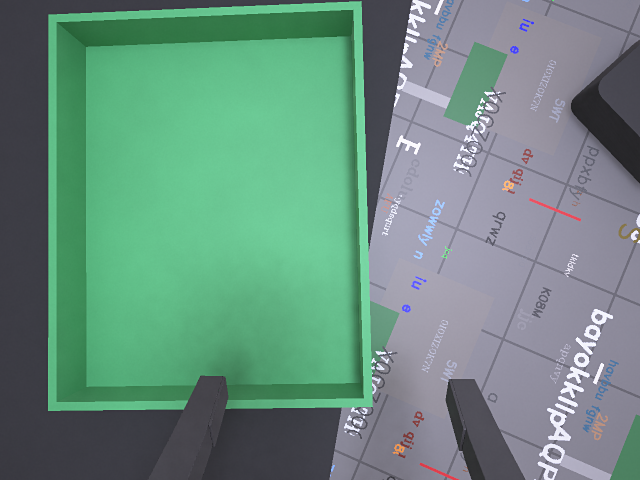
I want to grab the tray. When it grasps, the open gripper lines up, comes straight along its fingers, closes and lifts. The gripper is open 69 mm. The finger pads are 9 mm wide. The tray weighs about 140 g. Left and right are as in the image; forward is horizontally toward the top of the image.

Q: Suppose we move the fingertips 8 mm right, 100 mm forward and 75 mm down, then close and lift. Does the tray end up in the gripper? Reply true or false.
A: true

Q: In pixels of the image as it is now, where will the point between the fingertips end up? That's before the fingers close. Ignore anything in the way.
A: [352, 136]

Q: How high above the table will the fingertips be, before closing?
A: 23 mm

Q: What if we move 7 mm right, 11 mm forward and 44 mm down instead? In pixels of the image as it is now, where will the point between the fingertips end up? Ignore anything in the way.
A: [353, 330]

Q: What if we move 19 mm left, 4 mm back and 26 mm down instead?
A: [284, 378]

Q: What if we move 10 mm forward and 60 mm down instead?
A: [336, 326]

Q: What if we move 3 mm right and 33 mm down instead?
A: [344, 364]

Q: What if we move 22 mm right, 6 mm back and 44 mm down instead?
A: [390, 373]

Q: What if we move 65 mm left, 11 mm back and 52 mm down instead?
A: [186, 379]

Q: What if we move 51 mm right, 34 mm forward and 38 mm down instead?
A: [465, 275]
